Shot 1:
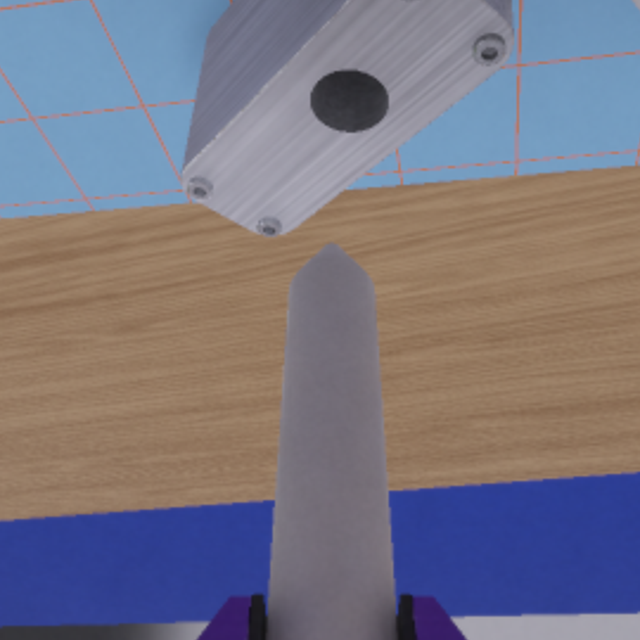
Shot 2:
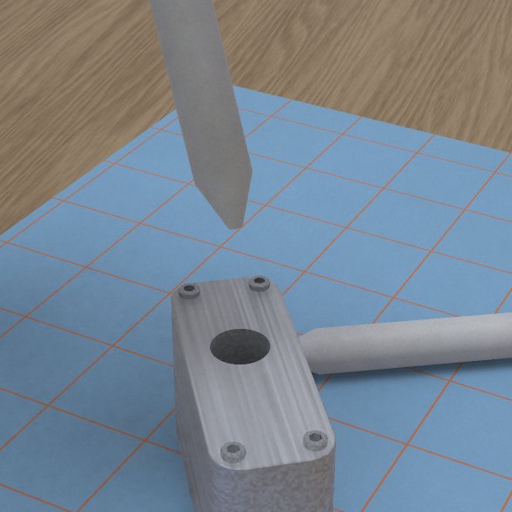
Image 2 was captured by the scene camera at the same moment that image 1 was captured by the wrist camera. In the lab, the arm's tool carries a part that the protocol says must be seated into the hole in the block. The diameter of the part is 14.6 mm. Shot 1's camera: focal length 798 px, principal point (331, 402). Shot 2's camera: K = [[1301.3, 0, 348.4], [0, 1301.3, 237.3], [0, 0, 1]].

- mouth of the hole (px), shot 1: (349, 102)
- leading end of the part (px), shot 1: (331, 251)
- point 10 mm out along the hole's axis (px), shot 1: (347, 139)
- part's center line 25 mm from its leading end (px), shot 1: (331, 340)
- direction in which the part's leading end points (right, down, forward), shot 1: [0.00, -0.69, 0.72]
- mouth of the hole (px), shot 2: (240, 346)
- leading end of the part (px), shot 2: (235, 227)
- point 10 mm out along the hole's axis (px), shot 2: (239, 315)
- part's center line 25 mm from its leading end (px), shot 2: (212, 130)
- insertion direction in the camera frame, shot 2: [-0.04, 0.85, 0.52]
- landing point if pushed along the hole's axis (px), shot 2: (236, 348)
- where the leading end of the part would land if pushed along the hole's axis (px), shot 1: (342, 102)
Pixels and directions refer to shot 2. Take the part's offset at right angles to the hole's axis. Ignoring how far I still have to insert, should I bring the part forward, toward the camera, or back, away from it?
I should bring it back.
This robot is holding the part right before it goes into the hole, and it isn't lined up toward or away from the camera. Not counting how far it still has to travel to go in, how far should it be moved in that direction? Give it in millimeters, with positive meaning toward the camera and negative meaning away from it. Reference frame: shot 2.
-1.1 mm
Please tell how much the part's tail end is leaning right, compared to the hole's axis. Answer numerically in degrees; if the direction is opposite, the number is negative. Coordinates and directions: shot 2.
-13
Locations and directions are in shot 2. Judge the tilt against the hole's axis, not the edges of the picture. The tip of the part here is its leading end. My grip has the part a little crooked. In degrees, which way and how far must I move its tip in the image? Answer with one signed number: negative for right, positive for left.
13°
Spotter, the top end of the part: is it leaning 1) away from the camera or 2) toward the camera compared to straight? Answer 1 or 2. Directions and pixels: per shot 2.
1
